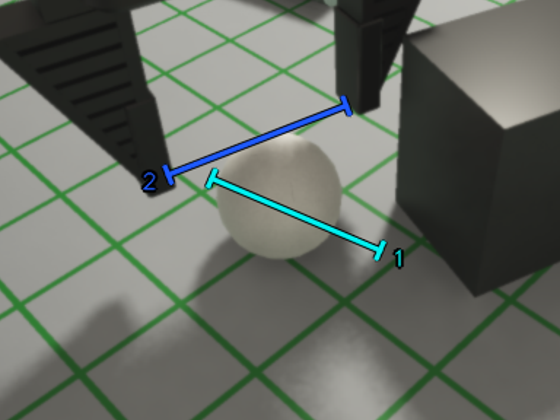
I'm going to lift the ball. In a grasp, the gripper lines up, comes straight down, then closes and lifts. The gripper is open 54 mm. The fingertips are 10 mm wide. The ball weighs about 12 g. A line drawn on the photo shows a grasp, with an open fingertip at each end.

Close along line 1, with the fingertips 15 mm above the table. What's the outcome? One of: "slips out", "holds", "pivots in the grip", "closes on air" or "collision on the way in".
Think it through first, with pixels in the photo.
Open fingertips: (211, 178) and (380, 250)
Way in: clear.
The fingers overlap it by 18 mm from their tips.
Width at the pads: 33 mm
Once gripped, the pads press on it head-on.
Weight: about 12 g
Center of mass: (279, 196), 2 mm horizontally from the middle of where it's gripped
The pads can hold that.
Answer: holds
